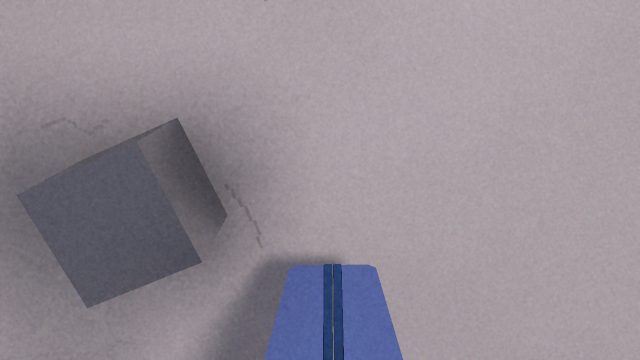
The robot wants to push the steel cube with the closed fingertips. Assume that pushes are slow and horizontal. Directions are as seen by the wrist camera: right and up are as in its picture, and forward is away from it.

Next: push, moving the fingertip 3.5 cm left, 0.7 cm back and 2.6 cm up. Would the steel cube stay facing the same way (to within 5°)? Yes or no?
No
